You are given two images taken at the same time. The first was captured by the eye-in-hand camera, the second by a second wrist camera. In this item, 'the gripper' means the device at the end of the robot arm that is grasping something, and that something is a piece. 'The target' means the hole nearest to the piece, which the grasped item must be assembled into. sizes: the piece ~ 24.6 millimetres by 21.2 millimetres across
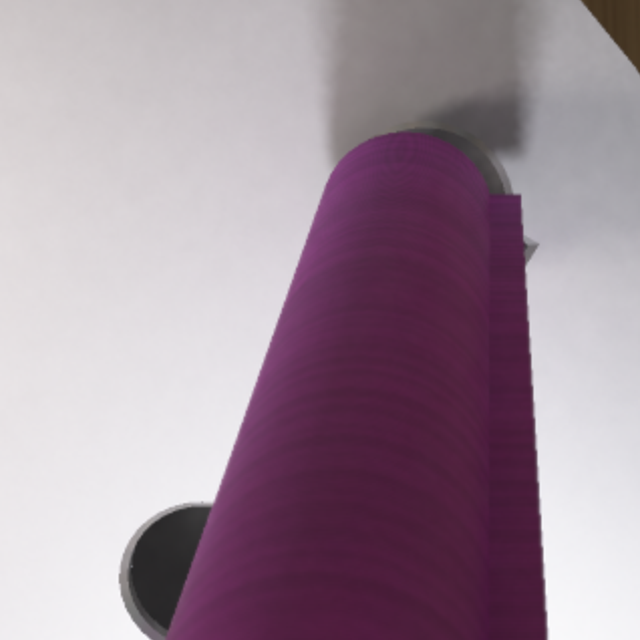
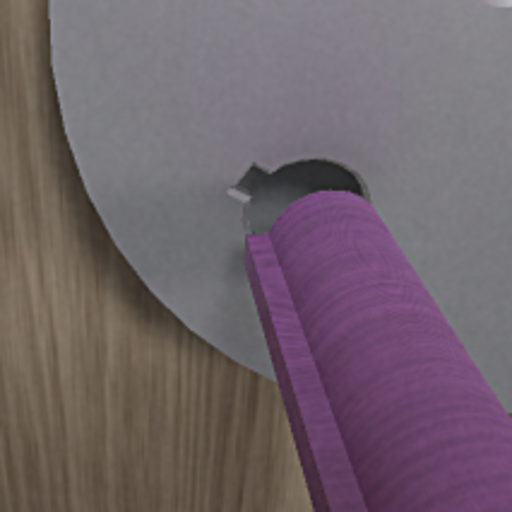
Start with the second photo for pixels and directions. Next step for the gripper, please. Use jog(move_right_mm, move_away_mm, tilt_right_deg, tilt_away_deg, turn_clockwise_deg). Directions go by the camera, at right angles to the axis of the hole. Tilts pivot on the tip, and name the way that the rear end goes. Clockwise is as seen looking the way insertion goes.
jog(-1.6, -1.7, -5, 8, 31)
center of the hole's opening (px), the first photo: (424, 211)
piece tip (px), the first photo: (407, 215)
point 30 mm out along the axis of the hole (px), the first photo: (420, 258)
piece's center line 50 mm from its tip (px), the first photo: (376, 397)
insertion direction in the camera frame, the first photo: [-0.03, -0.23, 0.97]
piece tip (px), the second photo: (325, 245)
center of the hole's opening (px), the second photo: (307, 213)
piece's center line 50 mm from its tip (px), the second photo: (404, 412)
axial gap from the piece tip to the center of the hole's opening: 9 mm
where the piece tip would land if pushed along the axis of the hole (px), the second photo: (317, 217)
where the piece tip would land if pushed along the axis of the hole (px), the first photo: (408, 203)
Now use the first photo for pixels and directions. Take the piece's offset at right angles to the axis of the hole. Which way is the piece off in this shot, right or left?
It's off to the left.
